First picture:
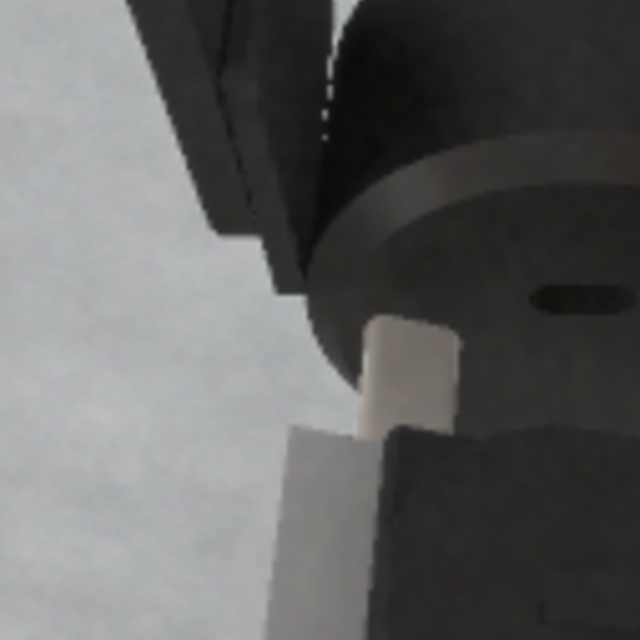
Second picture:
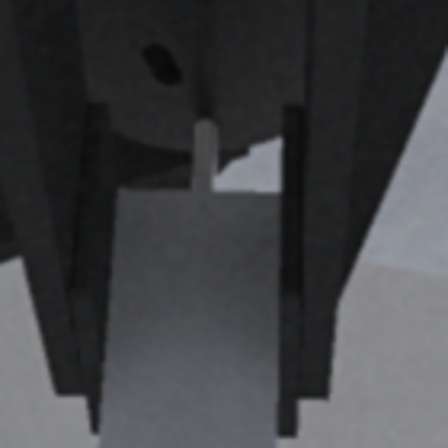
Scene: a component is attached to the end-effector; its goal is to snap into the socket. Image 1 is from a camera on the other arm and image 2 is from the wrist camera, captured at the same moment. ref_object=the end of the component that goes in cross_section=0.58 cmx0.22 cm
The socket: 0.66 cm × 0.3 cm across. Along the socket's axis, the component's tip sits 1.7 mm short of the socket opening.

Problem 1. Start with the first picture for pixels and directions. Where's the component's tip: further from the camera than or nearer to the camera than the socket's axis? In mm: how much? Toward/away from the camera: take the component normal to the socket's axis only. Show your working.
The first picture: tip at (413, 331), socket at (583, 299)
The second picture: tip at (205, 136), socket at (162, 64)
Let g be the gap along the axis, d the offset away from the first picture's camera, and s the offset to the right in the first picture
s ≈ -10.1 mm
In the first picture it looks 2.3 mm out along the axis: 0.8 g + 0.6 d + 0.02 s = 2.3
In the second picture it looks 5.2 mm across the axis (right is positive): 0.94 d - 0.34 s = 5.2
Solving: g = 1.7 mm, d = 1.9 mm
Final answer: 1.9 mm further
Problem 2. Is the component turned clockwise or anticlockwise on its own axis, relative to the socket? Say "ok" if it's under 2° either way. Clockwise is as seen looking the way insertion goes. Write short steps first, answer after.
Across its tip, its midline runs from (368, 321) to (459, 340)
Matched to the socket, that would run from (366, 331) to (461, 331)
So it's rolled about 20° clockwise
Final answer: Clockwise
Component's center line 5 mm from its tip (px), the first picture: (407, 399)
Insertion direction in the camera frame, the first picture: [0.00, -0.76, 0.65]
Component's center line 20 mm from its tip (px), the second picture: (199, 288)
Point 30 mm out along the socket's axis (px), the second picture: (147, 302)
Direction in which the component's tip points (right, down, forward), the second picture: [0.02, -0.84, 0.55]
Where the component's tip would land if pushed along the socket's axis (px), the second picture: (206, 124)
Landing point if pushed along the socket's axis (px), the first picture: (416, 308)
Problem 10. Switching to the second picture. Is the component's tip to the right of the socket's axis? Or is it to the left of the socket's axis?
Right
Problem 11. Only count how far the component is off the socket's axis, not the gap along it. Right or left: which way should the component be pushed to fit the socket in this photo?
It should be pushed to the left.
